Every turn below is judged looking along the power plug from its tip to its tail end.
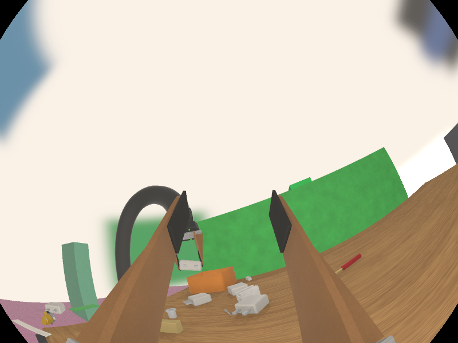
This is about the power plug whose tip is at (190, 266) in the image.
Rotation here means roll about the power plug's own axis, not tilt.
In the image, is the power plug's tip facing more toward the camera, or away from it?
Toward
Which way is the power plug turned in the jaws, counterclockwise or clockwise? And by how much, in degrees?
Clockwise, 15 degrees
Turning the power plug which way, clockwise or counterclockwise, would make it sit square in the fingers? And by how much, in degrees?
Counterclockwise, 15 degrees
